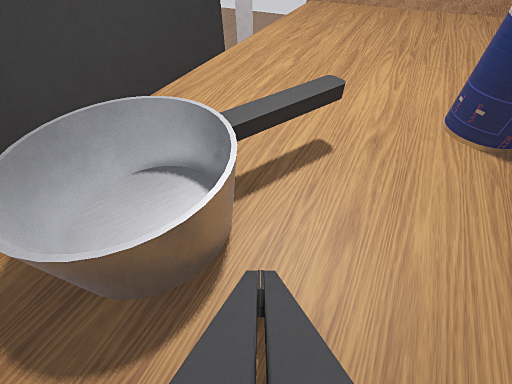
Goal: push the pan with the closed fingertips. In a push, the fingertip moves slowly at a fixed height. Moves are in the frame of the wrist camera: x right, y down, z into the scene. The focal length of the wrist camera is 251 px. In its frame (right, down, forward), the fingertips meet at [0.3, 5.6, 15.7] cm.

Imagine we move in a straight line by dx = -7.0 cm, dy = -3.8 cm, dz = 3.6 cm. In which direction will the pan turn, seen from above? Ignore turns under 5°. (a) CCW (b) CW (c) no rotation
c

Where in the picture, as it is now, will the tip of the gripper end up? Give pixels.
[168, 215]

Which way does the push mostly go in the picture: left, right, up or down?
left

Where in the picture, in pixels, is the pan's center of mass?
[152, 193]

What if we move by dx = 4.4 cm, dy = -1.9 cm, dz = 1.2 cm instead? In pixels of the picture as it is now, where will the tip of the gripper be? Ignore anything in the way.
[325, 246]

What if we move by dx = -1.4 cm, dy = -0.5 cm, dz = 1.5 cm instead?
[239, 267]
